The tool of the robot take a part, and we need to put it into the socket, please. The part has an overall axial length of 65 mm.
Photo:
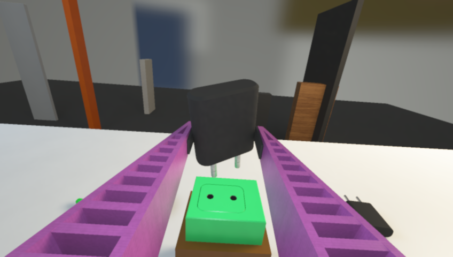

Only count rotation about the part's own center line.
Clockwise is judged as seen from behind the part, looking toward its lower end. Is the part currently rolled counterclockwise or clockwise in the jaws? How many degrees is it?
28° counterclockwise

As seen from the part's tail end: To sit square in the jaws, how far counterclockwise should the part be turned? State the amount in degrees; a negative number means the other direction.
-28
